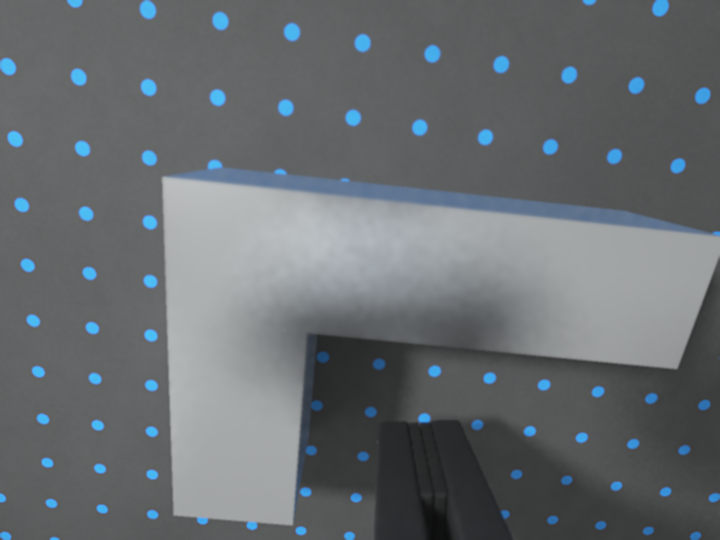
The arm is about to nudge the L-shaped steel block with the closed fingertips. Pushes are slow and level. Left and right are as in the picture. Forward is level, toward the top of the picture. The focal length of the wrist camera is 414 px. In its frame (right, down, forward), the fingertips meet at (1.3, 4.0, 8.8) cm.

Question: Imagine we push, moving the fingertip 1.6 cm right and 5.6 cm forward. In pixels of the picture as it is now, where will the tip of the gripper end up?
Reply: (525, 194)

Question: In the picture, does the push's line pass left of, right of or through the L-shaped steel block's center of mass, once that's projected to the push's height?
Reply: Right of it

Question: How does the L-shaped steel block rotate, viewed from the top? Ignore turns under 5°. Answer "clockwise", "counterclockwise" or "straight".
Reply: counterclockwise

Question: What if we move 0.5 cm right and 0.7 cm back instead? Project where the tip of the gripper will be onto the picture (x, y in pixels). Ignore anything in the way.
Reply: (443, 484)
